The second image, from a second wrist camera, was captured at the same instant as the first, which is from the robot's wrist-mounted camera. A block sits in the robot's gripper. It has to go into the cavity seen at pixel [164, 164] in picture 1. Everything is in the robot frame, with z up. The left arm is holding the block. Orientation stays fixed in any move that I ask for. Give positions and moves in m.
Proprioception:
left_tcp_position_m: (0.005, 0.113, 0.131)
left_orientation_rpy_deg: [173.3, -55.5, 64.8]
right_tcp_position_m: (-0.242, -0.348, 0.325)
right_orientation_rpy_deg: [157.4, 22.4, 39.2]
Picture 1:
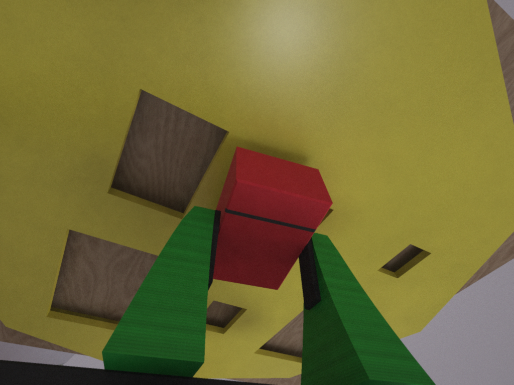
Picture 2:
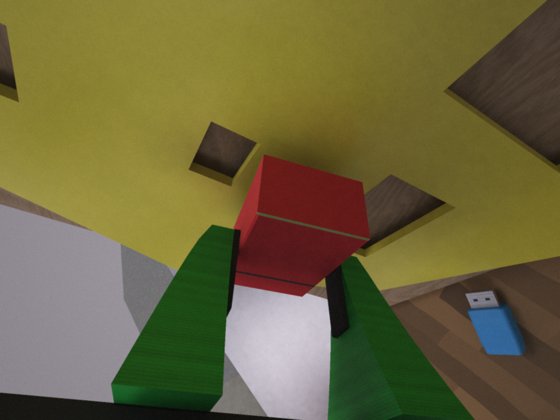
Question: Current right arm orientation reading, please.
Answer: [157.4, 22.4, 39.2]
